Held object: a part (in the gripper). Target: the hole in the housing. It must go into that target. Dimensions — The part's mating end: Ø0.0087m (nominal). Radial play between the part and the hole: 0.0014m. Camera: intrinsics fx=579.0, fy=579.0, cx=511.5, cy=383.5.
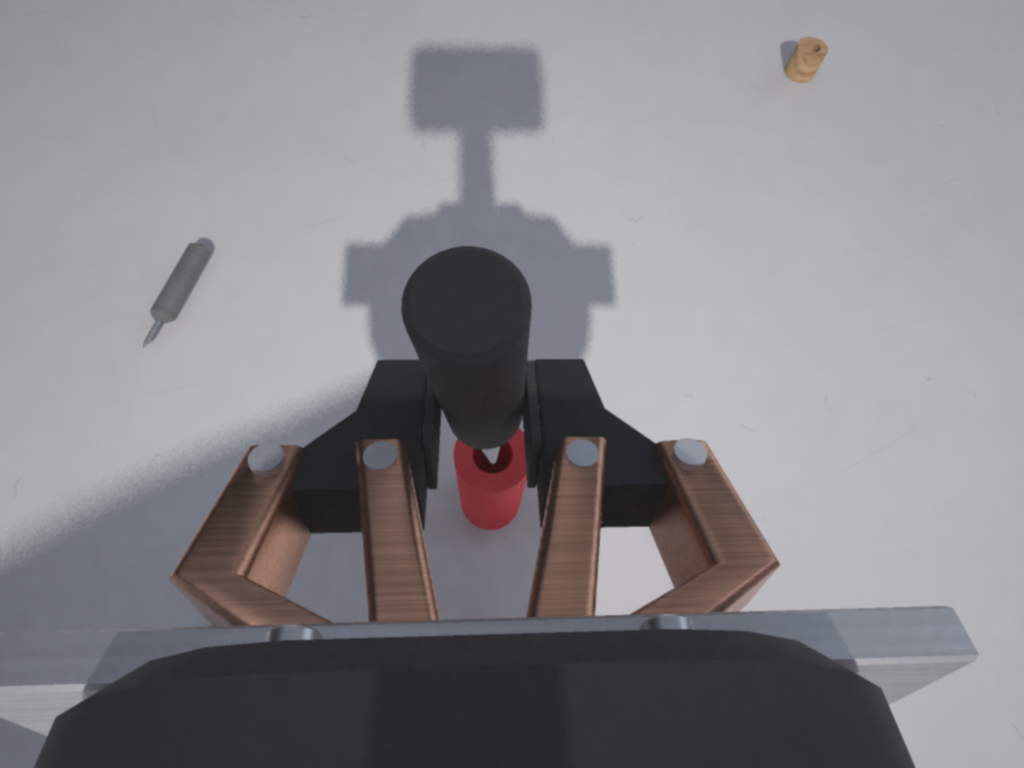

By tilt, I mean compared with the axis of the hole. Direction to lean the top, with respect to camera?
Away from the camera.

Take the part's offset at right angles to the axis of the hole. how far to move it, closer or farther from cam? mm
farther, 3 mm

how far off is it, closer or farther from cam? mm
closer, 3 mm

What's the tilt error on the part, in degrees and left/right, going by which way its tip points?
2° right

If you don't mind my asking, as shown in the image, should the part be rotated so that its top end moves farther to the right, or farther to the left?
Its top end should move 2° farther to the right.
